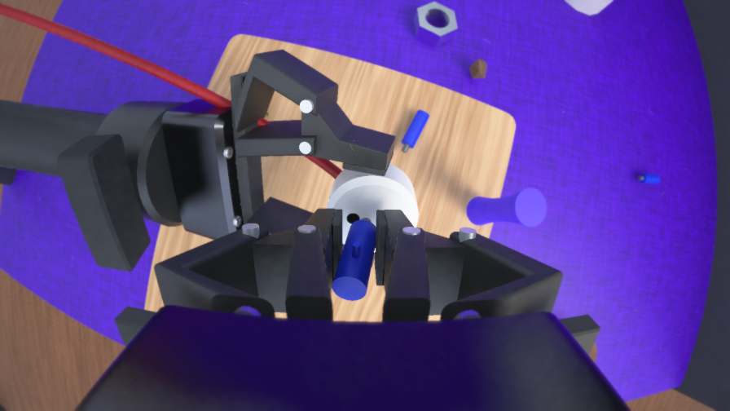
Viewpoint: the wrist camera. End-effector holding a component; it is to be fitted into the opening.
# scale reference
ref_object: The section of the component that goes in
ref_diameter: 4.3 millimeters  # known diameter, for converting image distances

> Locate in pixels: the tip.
(365, 222)
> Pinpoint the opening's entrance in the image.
(353, 218)
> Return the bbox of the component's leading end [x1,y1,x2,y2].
[360, 217, 371, 226]
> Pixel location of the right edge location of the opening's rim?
(359, 219)
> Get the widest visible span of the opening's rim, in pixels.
13
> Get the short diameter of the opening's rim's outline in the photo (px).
11
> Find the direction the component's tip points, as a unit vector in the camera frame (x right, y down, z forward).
[0.15, -0.52, 0.84]
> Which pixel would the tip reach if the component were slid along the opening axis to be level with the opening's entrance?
(366, 219)
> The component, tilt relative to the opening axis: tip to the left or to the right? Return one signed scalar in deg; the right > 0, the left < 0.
6
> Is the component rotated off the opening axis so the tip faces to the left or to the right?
right
